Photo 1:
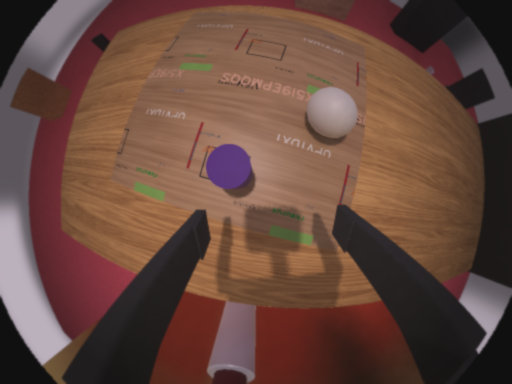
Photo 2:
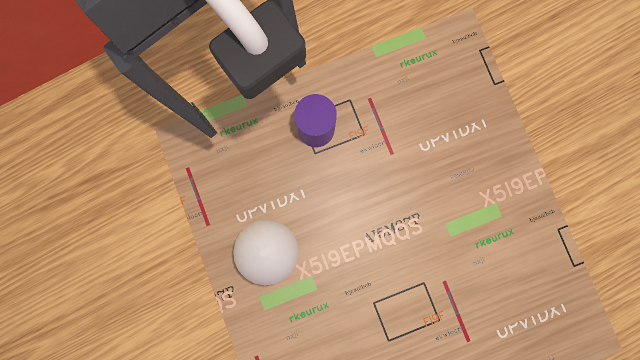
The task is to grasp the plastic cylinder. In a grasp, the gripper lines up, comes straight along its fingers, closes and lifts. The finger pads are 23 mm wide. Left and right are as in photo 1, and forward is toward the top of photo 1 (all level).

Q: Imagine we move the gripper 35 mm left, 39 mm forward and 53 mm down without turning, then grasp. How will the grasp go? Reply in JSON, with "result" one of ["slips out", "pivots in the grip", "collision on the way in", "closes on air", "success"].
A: {"result": "success"}

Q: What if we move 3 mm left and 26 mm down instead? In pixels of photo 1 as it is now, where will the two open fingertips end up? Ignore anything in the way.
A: (213, 218) and (317, 215)

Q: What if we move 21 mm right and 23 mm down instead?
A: (242, 219) and (344, 214)

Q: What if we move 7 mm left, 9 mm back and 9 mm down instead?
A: (203, 234) and (320, 230)
